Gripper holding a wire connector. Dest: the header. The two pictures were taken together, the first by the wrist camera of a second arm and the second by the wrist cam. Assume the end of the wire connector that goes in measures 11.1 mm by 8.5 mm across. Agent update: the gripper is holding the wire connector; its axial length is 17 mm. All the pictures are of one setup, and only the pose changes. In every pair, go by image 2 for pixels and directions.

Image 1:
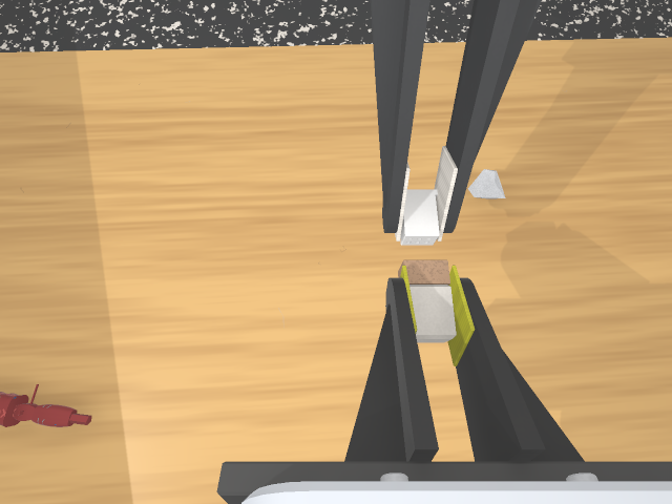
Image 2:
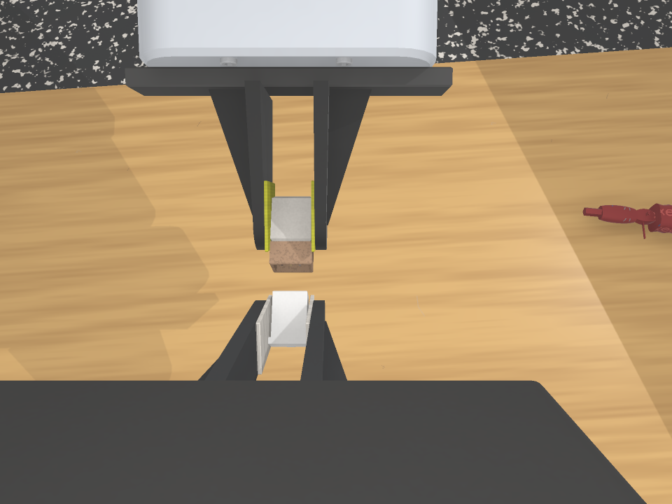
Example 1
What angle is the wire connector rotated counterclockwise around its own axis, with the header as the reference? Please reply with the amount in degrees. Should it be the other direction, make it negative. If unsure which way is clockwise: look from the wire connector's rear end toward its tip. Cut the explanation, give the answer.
0.0
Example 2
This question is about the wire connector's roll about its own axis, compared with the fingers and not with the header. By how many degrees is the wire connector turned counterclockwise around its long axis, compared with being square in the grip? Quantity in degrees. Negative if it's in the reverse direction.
0.0
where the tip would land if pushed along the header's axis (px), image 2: (291, 268)
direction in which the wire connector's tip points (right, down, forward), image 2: [0.00, -0.95, 0.30]

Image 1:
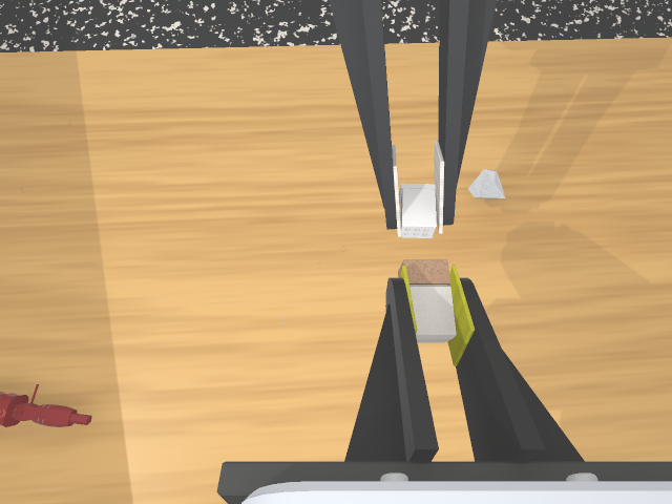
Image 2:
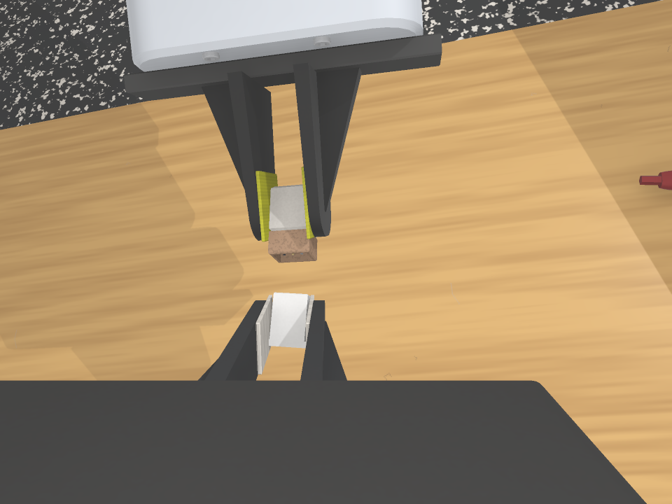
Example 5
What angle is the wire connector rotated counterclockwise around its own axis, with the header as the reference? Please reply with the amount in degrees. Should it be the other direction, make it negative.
-4.7
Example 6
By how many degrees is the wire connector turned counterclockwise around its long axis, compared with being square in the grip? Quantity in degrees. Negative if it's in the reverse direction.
+6.1
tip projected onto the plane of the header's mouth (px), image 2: (294, 258)
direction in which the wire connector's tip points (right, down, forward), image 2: [0.07, -0.98, 0.20]

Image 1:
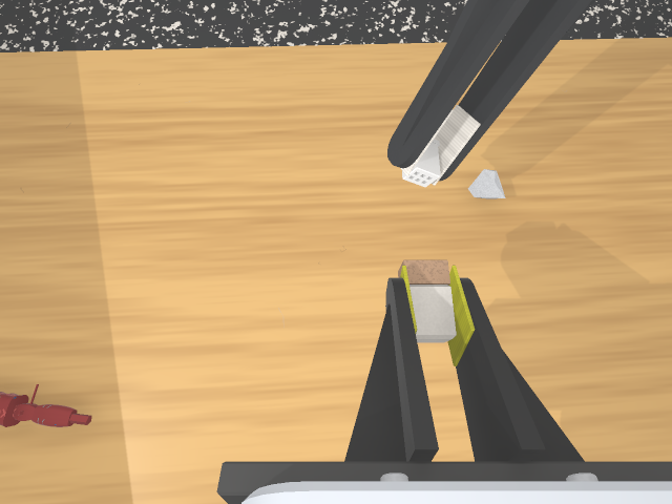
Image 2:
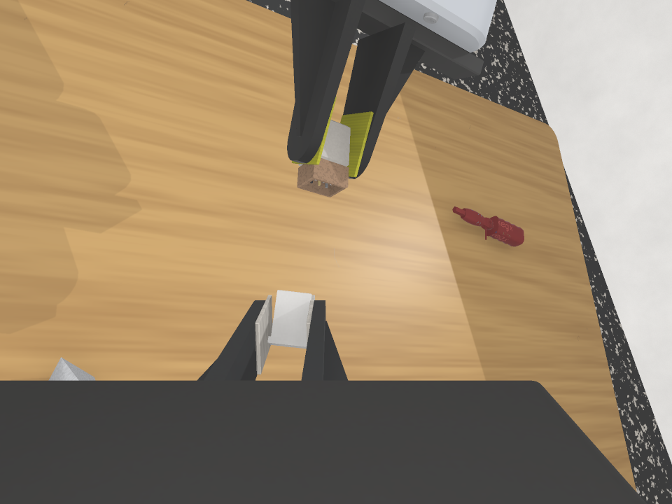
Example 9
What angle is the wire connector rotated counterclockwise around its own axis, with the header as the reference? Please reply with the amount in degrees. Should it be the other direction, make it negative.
+27.6
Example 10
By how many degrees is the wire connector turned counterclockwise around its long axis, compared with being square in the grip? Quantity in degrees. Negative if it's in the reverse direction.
-5.2
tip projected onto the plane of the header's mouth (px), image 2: (301, 191)
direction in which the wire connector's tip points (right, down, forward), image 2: [0.10, -0.96, 0.26]

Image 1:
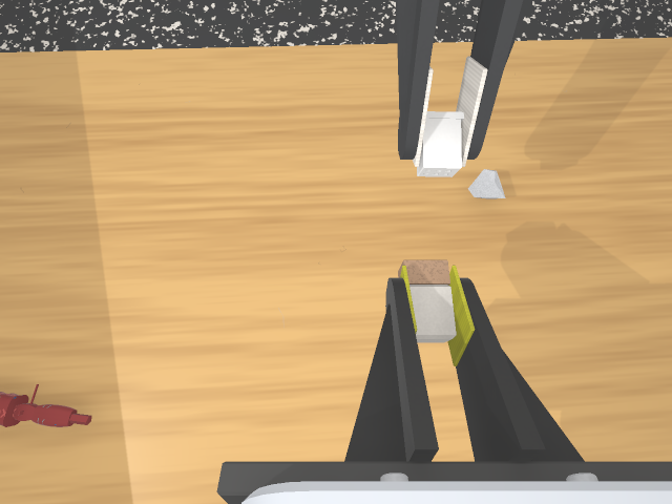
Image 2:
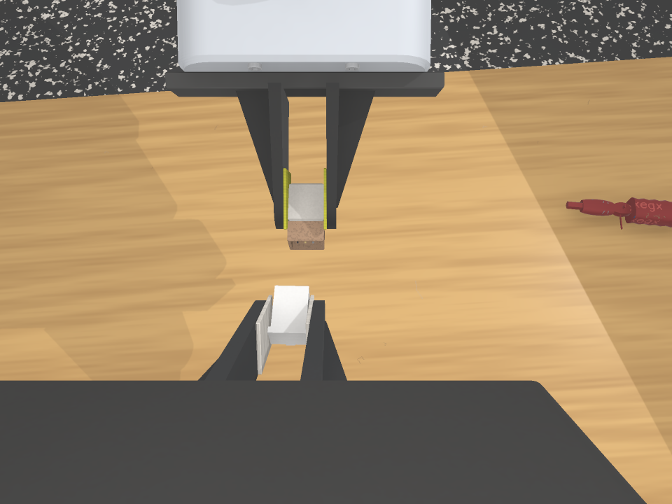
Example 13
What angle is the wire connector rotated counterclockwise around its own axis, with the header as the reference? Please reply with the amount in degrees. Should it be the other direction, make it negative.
0.0
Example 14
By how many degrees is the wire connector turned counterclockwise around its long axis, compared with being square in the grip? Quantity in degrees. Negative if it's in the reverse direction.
-0.2
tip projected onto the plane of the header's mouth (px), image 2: (294, 227)
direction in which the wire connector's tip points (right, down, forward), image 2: [0.02, -0.84, 0.55]

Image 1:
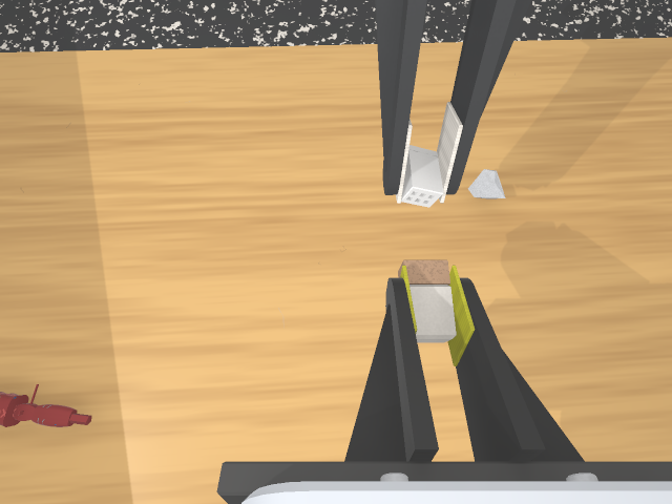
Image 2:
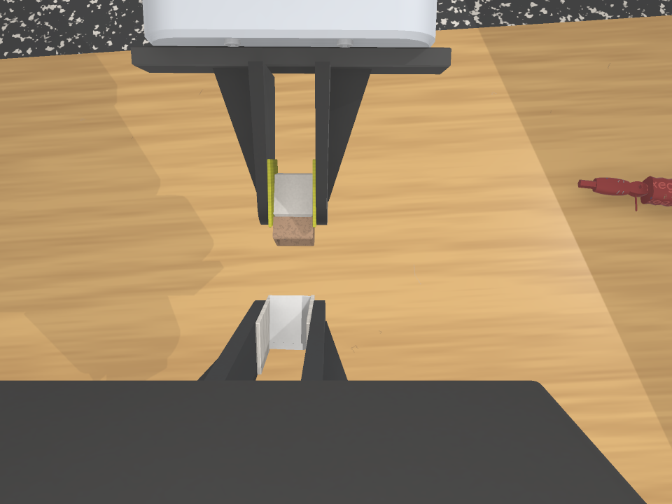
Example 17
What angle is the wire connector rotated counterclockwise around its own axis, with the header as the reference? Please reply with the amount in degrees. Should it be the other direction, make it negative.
+18.2
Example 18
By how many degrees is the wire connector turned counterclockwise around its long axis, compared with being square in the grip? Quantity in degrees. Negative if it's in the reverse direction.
+18.2
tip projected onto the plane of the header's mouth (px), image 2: (292, 236)
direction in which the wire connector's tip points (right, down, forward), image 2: [0.01, -0.99, 0.12]
